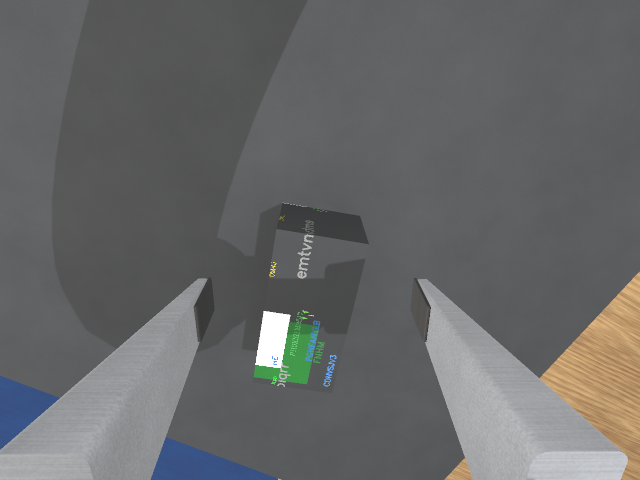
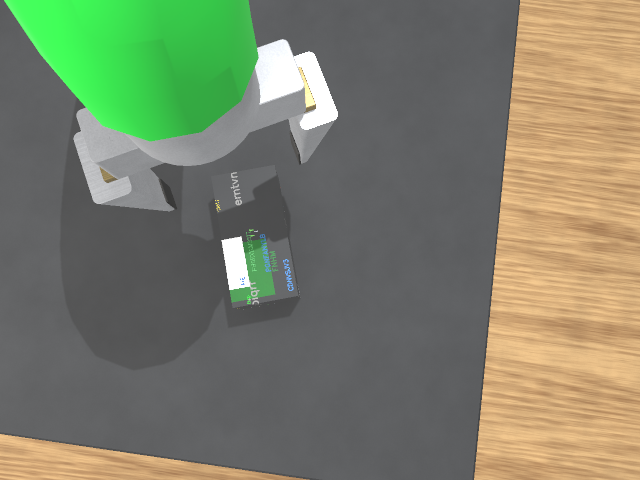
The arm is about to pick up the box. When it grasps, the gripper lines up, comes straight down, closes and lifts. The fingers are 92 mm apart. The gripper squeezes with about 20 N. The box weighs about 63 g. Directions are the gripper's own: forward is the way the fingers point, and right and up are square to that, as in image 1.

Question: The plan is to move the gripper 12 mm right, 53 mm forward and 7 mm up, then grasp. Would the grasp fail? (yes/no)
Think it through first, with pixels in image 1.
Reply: Open fingertips: [253, 236] and [413, 236]
Their height above the table: 32 mm
Way in: clear.
The fingers overlap it by 15 mm from their tips.
Width at the pads: 53 mm
Once gripped, the pads press on it about 5° from head-on.
Weight: about 63 g
Center of mass: [307, 297], 47 mm horizontally from the middle of where it's gripped
The pads can hold that.
Answer: no

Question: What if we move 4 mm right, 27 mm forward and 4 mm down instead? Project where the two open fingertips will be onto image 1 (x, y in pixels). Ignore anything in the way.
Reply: [232, 274] and [406, 274]

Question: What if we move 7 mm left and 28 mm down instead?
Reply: [202, 343] and [391, 342]

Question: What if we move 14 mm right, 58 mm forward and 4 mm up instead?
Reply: [257, 238] and [413, 239]

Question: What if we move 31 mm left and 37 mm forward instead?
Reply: [170, 259] and [339, 260]

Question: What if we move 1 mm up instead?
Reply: [213, 291] and [411, 292]

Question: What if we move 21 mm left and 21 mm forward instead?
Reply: [181, 273] and [362, 273]

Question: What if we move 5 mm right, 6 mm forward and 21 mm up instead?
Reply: [222, 245] and [423, 246]

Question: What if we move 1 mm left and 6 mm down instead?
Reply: [211, 305] and [407, 305]
